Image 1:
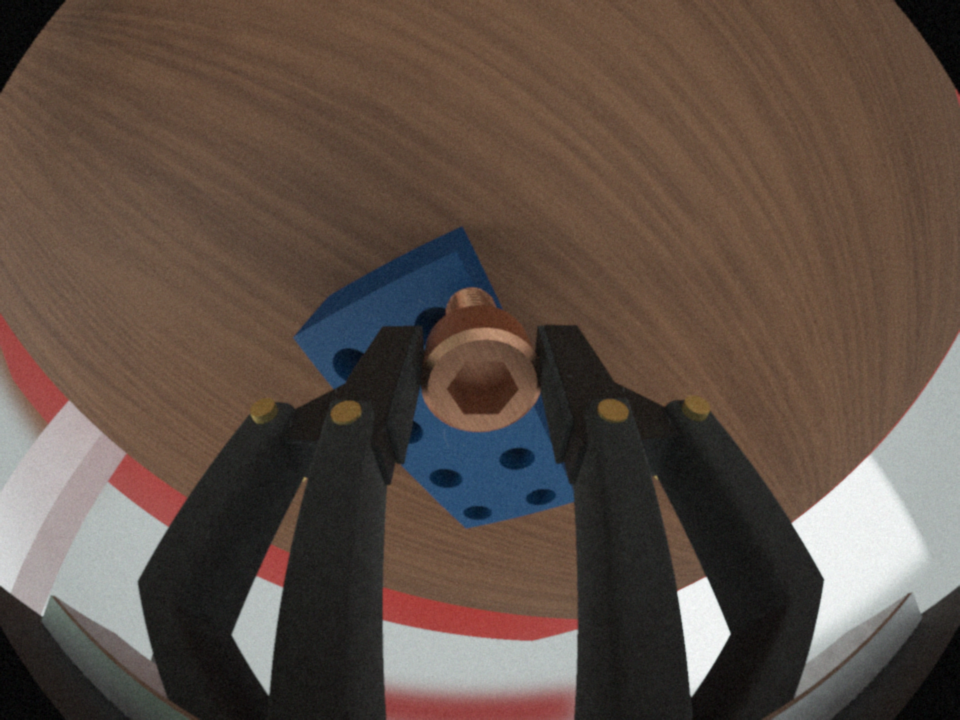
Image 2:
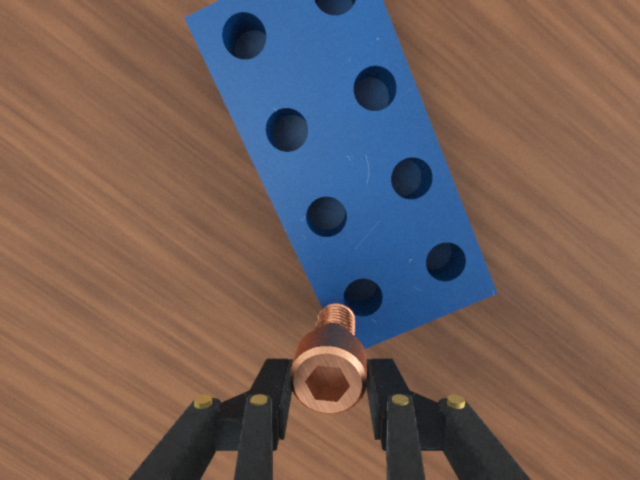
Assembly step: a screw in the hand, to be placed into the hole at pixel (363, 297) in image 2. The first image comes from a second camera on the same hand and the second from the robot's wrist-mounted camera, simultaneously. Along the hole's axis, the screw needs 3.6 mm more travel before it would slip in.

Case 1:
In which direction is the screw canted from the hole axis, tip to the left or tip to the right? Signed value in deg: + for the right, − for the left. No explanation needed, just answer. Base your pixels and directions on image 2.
5
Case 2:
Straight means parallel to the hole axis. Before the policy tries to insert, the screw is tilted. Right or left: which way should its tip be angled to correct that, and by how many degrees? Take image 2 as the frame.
Left, 5 degrees
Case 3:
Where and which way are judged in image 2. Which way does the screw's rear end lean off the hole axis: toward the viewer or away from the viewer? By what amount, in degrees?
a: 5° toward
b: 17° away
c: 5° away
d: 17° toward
c
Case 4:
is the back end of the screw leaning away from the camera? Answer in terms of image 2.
yes
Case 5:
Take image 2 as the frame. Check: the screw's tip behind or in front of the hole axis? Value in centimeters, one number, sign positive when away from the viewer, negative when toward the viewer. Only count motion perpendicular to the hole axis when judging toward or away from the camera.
0.68
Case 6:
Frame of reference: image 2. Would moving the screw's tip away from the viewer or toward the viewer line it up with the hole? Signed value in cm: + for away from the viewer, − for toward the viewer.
-0.68
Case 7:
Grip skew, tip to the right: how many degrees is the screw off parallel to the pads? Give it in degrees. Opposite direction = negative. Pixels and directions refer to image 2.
4
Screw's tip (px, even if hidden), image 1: (470, 310)
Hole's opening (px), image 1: (438, 329)
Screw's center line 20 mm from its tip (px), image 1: (474, 336)
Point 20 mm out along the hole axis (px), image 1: (431, 362)
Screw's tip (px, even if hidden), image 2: (336, 319)
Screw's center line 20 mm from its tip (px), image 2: (332, 344)
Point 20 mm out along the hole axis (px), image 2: (367, 313)
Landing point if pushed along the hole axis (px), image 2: (336, 316)
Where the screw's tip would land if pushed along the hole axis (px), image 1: (471, 305)
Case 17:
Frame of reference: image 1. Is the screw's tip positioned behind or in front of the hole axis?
In front
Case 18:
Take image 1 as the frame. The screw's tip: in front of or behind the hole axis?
In front
